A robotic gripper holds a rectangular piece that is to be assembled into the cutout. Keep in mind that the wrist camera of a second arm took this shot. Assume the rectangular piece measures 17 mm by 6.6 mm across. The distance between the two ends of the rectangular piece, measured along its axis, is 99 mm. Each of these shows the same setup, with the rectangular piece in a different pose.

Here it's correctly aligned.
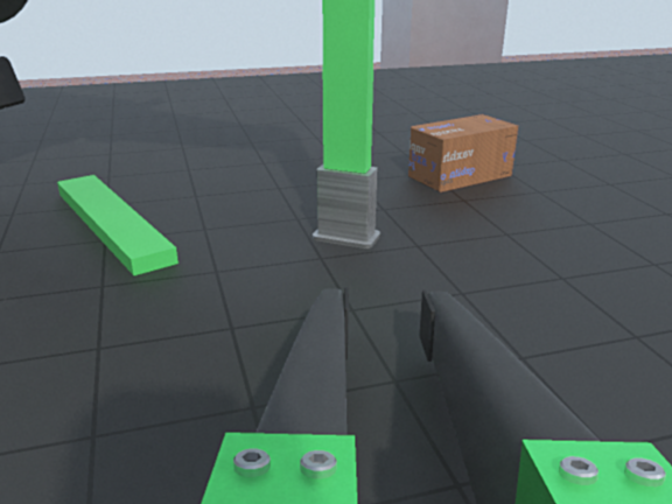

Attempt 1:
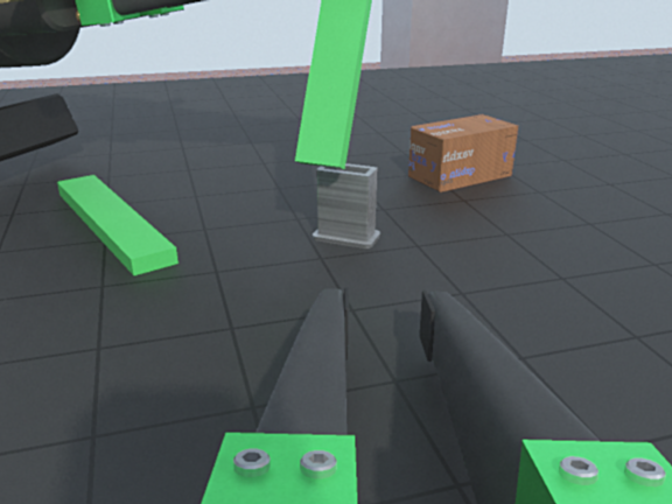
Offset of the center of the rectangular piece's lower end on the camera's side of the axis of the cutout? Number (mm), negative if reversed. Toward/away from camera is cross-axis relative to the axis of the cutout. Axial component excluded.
13

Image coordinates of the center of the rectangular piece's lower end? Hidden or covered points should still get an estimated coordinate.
[320, 165]

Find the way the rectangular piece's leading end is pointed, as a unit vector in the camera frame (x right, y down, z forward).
[-0.16, 0.99, 0.05]

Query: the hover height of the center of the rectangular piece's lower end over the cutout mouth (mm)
6 mm

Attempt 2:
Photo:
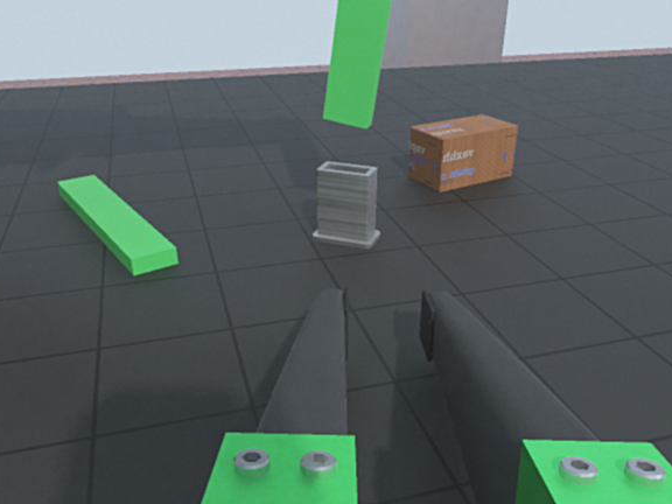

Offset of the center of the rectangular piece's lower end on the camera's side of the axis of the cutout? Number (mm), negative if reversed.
0

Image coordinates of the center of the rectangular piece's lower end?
[347, 121]

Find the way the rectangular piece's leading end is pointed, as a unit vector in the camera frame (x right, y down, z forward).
[-0.14, 0.85, 0.51]

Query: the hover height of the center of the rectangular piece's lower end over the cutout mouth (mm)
18 mm

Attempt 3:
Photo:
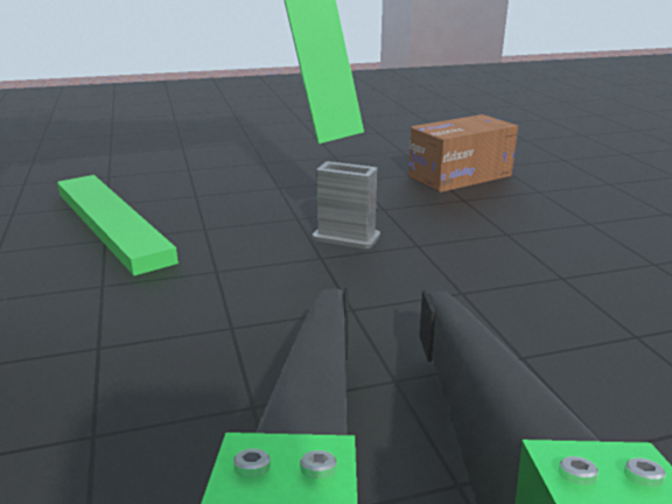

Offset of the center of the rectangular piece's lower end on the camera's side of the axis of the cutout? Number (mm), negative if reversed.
4

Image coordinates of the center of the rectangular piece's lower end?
[340, 136]

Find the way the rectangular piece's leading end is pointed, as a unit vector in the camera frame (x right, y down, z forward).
[0.22, 0.91, 0.35]

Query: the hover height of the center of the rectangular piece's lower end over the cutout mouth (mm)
14 mm

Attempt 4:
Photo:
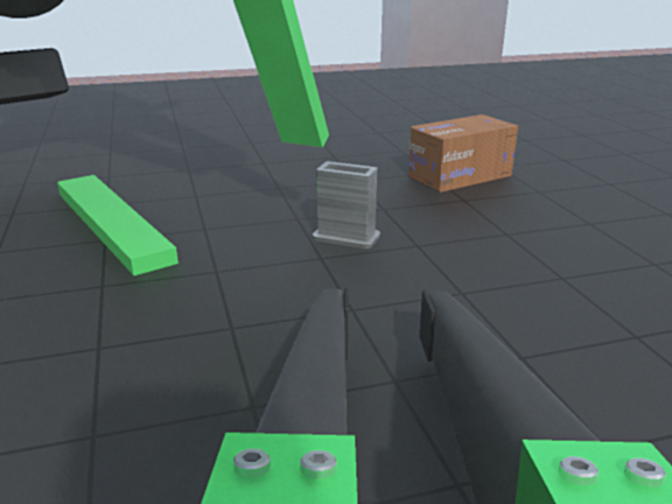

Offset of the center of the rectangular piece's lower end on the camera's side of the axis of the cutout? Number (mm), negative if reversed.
-1

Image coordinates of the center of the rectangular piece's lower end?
[305, 138]

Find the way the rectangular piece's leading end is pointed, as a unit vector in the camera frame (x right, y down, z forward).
[0.18, 0.55, 0.82]

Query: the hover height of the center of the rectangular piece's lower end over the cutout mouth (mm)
12 mm

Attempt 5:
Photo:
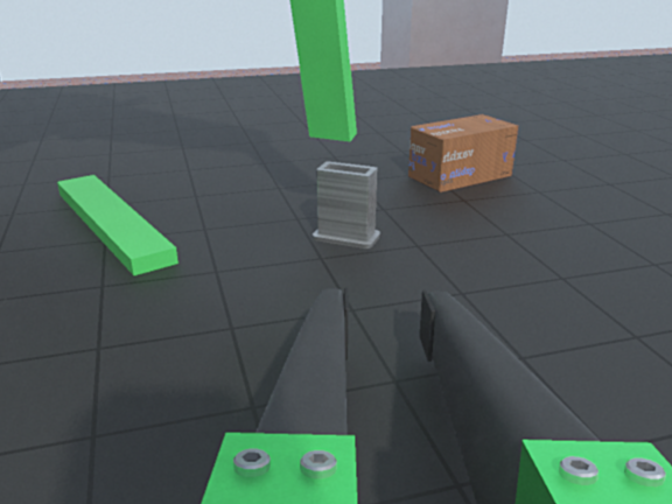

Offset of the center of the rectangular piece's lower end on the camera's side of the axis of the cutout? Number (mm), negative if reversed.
-5

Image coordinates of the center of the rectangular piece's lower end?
[333, 134]

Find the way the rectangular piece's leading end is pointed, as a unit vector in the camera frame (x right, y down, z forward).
[0.10, 0.75, 0.65]

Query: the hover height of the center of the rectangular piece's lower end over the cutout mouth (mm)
12 mm
